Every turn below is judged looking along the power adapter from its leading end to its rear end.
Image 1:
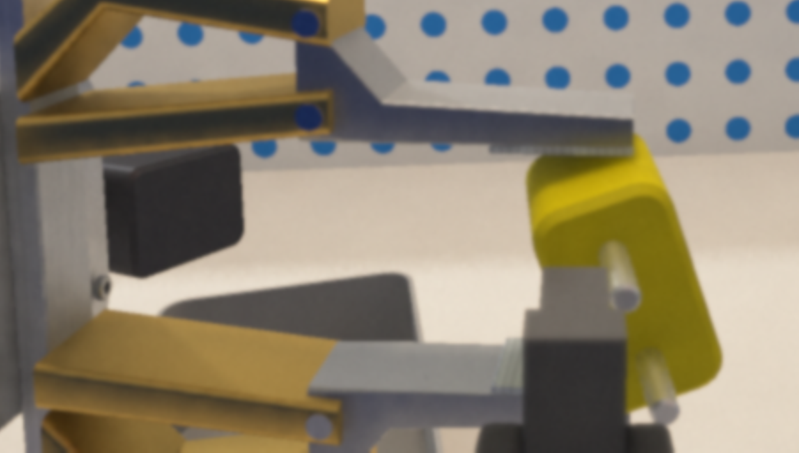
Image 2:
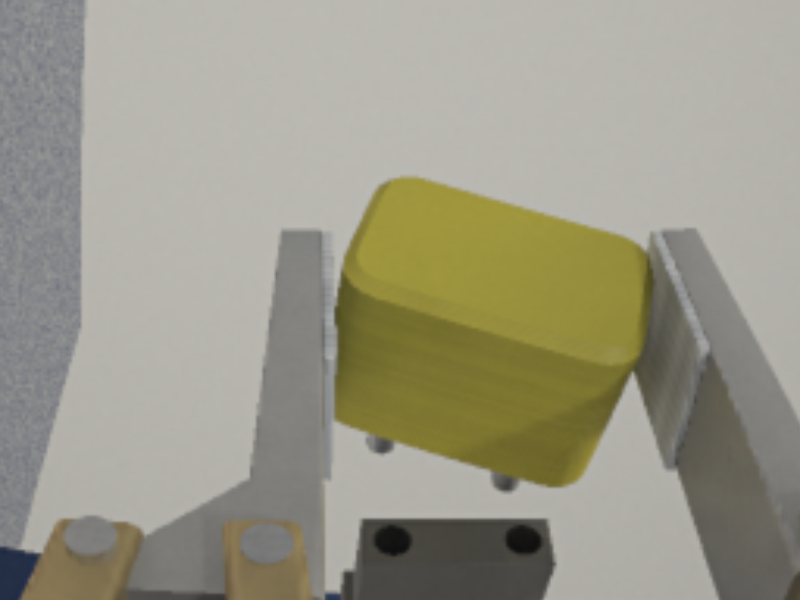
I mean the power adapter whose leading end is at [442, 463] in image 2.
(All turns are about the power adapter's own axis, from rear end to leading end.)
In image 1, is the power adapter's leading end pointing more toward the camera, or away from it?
Toward

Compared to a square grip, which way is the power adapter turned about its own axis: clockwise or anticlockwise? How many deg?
Anticlockwise, 18.7°

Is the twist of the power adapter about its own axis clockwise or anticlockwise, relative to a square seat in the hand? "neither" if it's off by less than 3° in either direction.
Anticlockwise
